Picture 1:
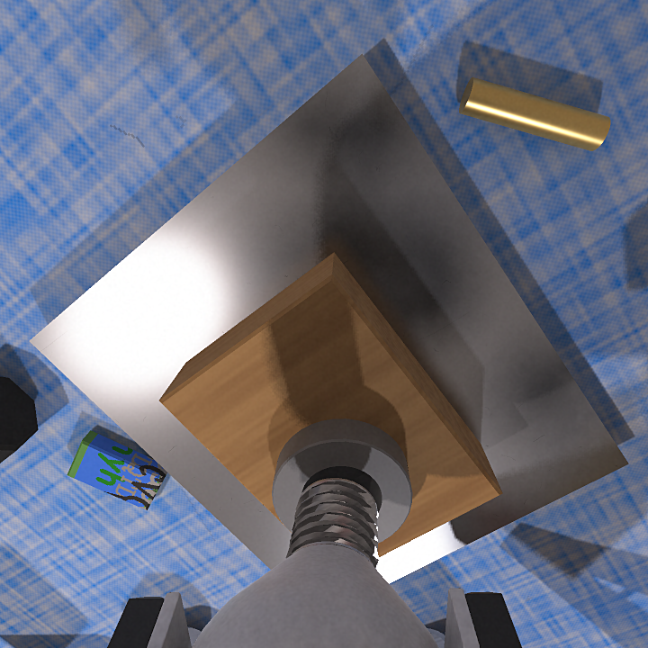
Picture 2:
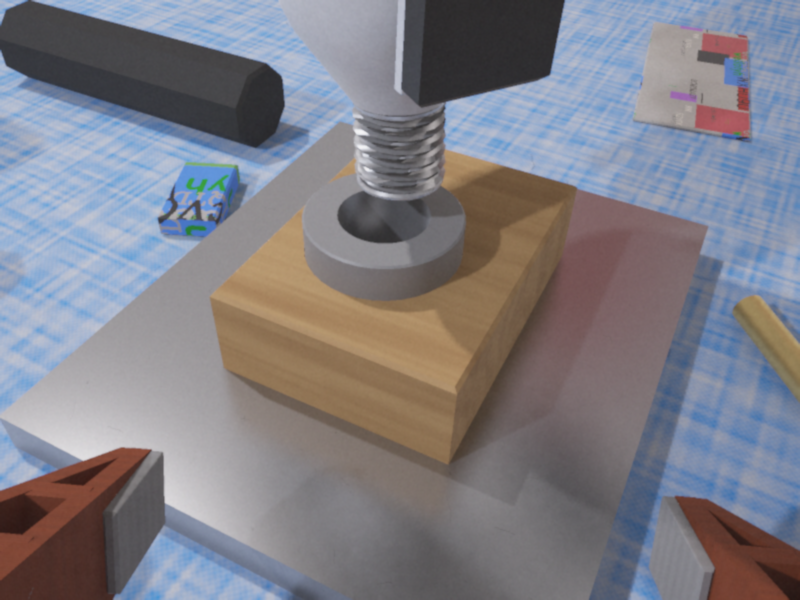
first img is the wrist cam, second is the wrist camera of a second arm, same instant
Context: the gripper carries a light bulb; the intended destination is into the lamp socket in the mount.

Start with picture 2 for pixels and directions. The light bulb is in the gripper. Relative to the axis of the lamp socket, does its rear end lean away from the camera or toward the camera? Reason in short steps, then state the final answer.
Leading end at [400, 178]
30 mm back along its center line: [397, 17]
If it were straight, that would be at [405, 21]
The difference has a component of 3.5 px away from the camera
At about 2.47 px/mm, that's 3.5 / 2.47 = 1.4 mm
Its rear end leans asin(1.4 / 30) = 3° that way, so its leading end points toward the camera
Answer: Away
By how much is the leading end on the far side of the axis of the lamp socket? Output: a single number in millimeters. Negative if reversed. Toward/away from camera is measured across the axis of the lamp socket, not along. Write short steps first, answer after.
Picture 2: leading end at [400, 178], lamp socket at [384, 214]
Picture 1: leading end at [337, 507], lamp socket at [341, 499]
Let g be the gap along the axis, d the offset away from picture 2's camera, and s the offset to the right in picture 2
s ≈ 2.9 mm
In picture 2 it looks 6.7 mm out along the axis: 0.81 g + 0.59 d - 0.01 s = 6.7
In picture 1 it looks -0.8 mm across the axis (right is positive): -0.89 d + 0.45 s = -0.8
Solving: g = 6.6 mm, d = 2.4 mm
Answer: 2.4
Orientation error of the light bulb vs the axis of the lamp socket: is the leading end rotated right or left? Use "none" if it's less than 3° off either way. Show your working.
Leading end at [400, 178]
30 mm back along its center line: [397, 17]
If it were straight, that would be at [405, 21]
The difference has a component of 7.9 px left
At about 6.19 px/mm, that's 7.9 / 6.19 = 1.3 mm
Its rear end leans asin(1.3 / 30) = 2° that way, so its leading end points right
Answer: none
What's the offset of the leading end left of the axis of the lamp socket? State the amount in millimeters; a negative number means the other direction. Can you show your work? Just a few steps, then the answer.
Leading end at [400, 178], lamp socket at [384, 214]
Gap along the axis ≈ 6.6 mm
Pushed straight in, it lands at [399, 207]
Its miss has a component of 15.0 px right
Scale that way ≈ 5.17 px/mm
Offset = 15.0 / 5.17 = 2.9 mm
Answer: -2.9
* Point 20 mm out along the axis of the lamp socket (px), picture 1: [341, 577]
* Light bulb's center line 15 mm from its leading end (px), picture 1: [331, 570]
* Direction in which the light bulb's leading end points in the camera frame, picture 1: [0.10, -0.38, 0.92]
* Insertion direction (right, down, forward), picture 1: [0.04, -0.37, 0.93]
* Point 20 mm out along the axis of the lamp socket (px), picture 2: [385, 120]
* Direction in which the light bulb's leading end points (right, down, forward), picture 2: [0.02, 0.77, 0.64]
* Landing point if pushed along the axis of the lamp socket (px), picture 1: [338, 485]
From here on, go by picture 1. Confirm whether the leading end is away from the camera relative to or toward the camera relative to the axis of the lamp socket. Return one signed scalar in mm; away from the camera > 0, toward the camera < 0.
-3.7
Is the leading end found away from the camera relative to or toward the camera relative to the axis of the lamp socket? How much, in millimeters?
3.7 mm toward
